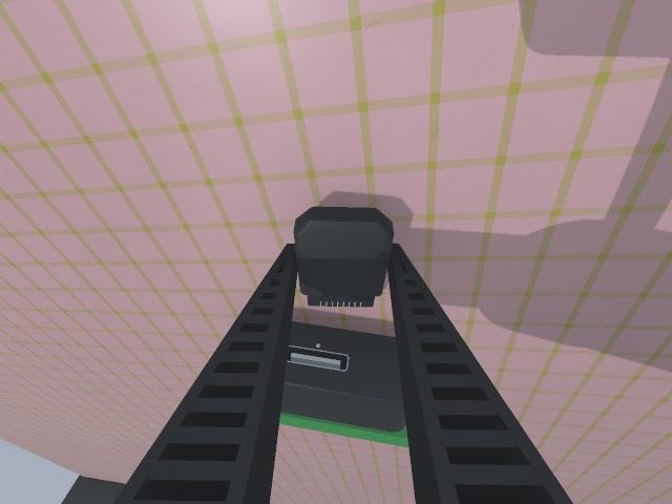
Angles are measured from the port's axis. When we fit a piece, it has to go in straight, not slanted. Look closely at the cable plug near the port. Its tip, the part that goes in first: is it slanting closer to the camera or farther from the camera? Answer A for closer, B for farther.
B

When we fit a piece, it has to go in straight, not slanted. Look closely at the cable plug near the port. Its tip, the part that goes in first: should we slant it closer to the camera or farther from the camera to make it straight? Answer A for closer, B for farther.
A

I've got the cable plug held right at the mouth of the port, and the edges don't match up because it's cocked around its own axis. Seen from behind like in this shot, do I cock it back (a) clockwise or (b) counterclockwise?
a

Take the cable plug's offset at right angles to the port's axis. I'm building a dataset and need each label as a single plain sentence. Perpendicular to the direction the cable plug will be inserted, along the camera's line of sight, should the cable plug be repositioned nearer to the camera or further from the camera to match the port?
It should be repositioned nearer to the camera.

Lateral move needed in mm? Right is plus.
-11.0 mm

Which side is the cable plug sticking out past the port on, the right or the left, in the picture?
right
